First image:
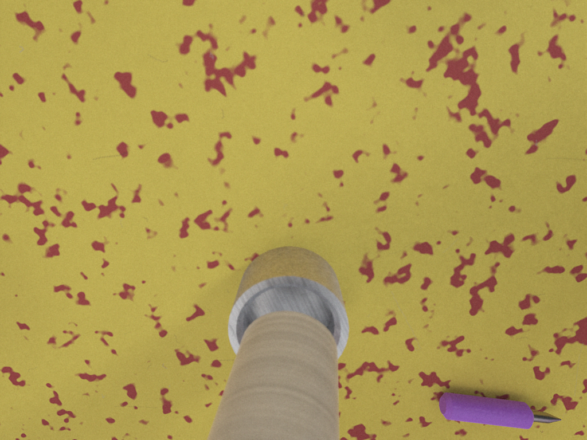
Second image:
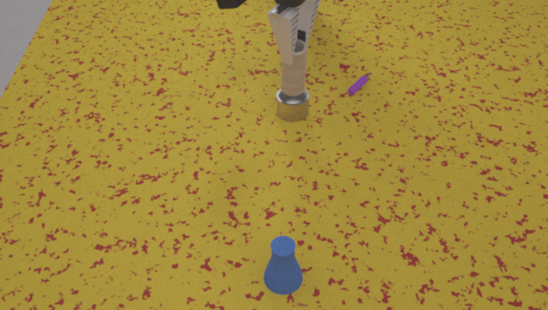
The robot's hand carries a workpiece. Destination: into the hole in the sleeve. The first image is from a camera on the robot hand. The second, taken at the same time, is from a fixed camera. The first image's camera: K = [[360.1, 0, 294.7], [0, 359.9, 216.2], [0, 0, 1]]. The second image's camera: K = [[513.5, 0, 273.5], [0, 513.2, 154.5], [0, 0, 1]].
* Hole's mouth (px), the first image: [288, 331]
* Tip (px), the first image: [288, 351]
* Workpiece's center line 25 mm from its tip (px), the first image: [278, 420]
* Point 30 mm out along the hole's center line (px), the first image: [286, 395]
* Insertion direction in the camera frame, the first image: [0.00, -0.28, 0.96]
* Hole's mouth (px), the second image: [292, 95]
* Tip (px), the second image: [292, 87]
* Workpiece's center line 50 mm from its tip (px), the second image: [294, 56]
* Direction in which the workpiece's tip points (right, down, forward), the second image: [-0.01, 0.65, 0.76]
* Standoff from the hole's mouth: 12 mm
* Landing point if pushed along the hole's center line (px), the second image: [292, 95]
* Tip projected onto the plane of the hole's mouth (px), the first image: [289, 330]
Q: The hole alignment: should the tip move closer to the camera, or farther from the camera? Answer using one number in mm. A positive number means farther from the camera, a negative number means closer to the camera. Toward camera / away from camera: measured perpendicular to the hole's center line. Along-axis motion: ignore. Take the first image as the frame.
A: 0
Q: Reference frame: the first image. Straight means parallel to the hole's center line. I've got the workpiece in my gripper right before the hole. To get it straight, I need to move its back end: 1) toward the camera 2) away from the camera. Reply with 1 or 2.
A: 1
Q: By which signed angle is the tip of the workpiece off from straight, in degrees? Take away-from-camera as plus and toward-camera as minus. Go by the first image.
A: -5°
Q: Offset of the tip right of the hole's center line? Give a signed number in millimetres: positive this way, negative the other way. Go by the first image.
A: 0
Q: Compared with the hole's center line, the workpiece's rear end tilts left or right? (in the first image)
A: Left
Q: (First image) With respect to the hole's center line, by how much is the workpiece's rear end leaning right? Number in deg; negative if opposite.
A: -5
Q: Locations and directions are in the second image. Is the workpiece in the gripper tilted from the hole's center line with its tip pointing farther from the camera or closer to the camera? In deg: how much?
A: Farther, 7°
